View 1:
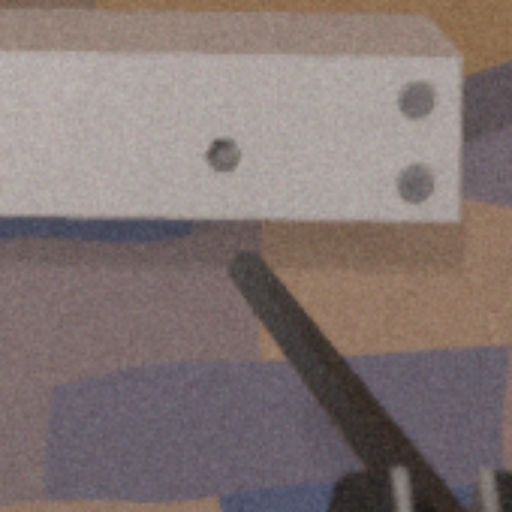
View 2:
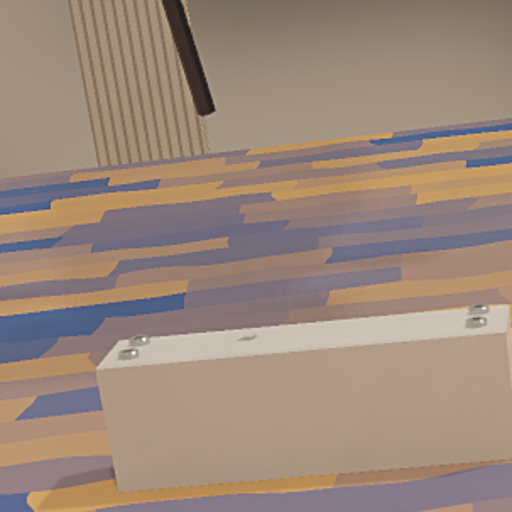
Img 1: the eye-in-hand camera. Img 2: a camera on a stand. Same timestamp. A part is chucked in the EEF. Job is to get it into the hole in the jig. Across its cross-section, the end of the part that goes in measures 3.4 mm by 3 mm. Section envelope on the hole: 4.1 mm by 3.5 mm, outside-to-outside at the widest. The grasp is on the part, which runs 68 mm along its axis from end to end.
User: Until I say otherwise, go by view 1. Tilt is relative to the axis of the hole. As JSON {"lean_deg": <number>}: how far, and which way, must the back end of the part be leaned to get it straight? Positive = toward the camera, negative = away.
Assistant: {"lean_deg": -5}
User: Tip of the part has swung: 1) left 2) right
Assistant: 1
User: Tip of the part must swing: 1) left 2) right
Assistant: 2
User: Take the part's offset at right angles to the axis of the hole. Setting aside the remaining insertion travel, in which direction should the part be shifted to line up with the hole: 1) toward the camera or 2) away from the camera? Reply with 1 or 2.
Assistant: 2
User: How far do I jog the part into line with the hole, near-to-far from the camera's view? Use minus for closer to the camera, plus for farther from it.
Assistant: +2.3 mm
